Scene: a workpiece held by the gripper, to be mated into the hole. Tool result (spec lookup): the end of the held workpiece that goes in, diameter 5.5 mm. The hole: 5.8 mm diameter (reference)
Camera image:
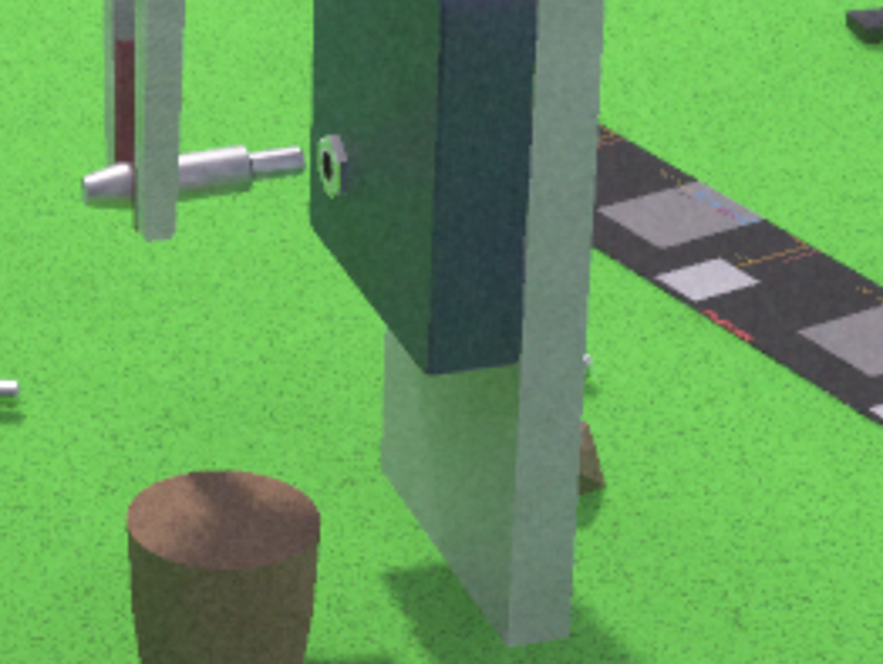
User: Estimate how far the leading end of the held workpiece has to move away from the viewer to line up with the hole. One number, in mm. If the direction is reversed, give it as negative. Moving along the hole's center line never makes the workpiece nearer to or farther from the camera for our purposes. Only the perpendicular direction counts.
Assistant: +1.7
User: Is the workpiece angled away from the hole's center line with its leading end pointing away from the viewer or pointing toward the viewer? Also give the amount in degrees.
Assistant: Toward, 4 degrees
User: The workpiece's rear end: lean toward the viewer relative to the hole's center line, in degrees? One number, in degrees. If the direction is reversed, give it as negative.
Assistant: -4
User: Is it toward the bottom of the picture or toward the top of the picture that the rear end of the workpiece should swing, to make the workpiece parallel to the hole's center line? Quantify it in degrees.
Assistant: Up, 1 degree
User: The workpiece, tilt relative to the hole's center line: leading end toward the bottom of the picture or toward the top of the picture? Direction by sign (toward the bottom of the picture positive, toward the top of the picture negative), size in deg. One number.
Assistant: -1
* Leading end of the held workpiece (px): (302, 160)
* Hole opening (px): (327, 166)
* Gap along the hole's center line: 5.2 mm
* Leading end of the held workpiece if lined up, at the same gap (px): (301, 169)
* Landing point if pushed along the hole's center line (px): (329, 157)
